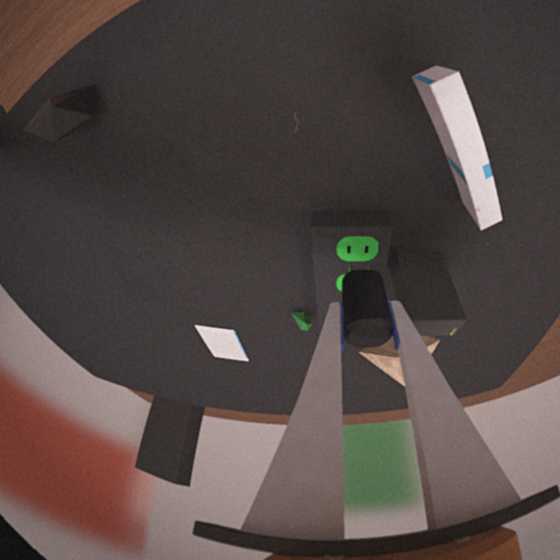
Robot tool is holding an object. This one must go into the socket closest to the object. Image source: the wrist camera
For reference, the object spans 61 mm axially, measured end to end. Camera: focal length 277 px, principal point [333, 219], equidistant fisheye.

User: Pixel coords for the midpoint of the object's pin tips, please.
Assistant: [359, 265]
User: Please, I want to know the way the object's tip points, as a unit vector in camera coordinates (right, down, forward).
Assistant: [0.00, -0.44, 0.90]
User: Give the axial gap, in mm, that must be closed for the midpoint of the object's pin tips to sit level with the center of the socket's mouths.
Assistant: 19 mm
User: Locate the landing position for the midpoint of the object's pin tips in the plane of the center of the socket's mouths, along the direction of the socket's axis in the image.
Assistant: [357, 247]
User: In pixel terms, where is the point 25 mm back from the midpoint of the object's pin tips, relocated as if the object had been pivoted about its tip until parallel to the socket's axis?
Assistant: [362, 295]
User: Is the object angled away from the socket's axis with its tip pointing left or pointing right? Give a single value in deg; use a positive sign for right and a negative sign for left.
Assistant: -1
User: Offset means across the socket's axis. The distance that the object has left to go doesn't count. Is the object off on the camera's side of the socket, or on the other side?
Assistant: the camera's side
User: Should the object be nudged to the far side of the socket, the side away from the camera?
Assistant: Yes
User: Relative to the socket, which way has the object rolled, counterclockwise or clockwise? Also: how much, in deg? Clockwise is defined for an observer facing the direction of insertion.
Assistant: 0°
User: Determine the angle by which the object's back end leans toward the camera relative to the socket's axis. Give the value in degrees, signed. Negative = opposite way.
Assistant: +9
